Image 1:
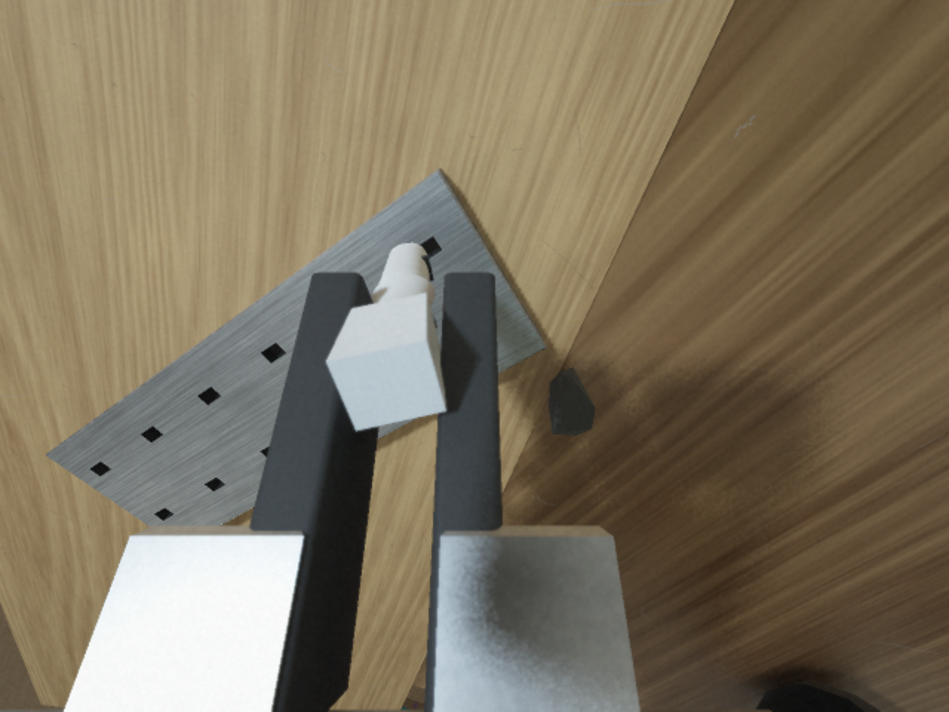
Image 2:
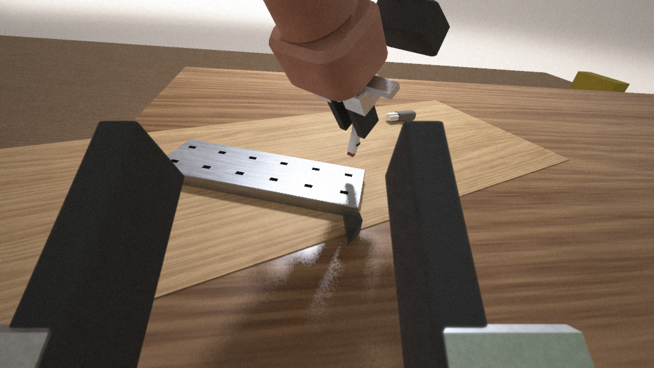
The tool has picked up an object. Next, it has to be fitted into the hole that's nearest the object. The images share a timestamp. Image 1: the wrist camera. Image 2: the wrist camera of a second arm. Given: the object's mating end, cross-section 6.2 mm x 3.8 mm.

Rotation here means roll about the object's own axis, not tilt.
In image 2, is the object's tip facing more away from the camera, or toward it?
Away
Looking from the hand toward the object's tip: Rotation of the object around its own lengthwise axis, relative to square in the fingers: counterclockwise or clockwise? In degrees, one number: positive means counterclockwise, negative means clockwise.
10.4
